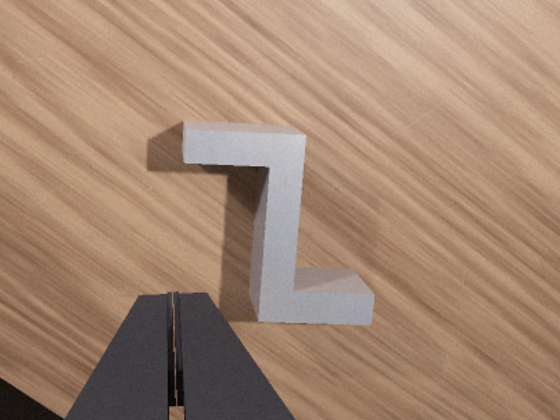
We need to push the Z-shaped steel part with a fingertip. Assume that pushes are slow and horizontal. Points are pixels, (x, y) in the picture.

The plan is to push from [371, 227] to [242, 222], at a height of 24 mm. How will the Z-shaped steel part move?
It slides along with almost no turn.
